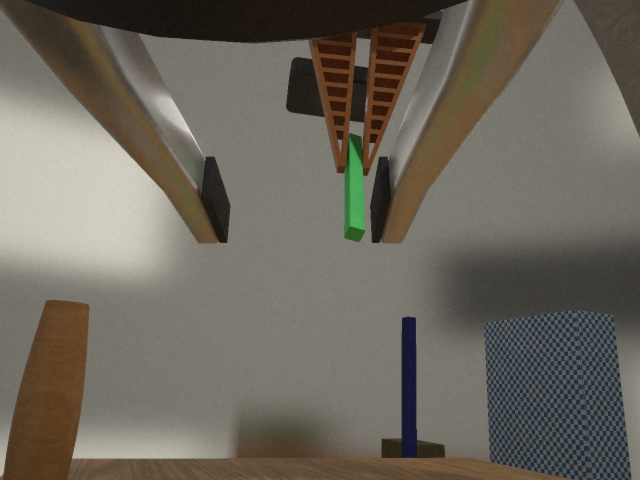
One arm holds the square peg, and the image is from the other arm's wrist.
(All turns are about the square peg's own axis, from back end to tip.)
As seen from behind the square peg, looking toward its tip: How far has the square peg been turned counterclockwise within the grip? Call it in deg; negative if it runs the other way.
14
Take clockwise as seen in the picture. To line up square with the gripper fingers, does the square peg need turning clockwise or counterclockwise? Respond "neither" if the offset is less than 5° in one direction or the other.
counterclockwise
